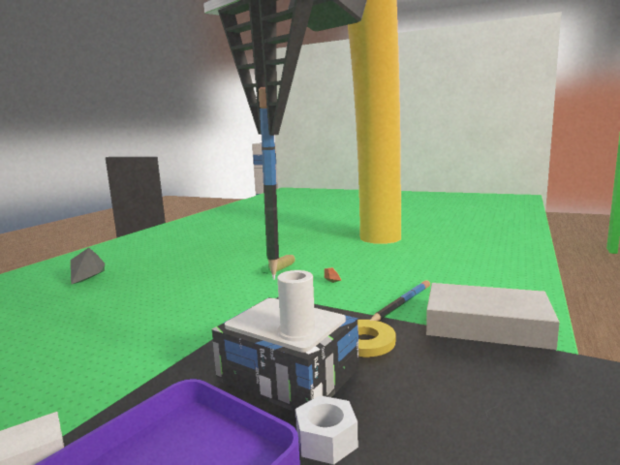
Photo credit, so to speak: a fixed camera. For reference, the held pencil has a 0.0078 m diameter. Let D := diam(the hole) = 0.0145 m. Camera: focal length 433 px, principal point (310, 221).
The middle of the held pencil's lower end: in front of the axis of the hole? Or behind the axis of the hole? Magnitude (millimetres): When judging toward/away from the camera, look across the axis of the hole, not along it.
in front, 9.0 mm
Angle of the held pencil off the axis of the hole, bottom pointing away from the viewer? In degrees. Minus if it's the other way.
1.6
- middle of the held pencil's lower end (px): (273, 279)
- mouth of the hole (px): (295, 276)
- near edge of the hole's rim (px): (295, 280)
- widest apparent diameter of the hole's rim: 22 px
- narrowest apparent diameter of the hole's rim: 8 px
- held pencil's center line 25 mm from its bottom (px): (272, 241)
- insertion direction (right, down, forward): [0.04, 0.97, 0.22]
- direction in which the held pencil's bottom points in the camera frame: [0.02, 0.97, 0.25]
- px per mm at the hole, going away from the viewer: 0.5
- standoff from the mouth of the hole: 2.0 mm
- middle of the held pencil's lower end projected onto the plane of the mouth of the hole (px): (274, 282)
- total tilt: 2.0 deg
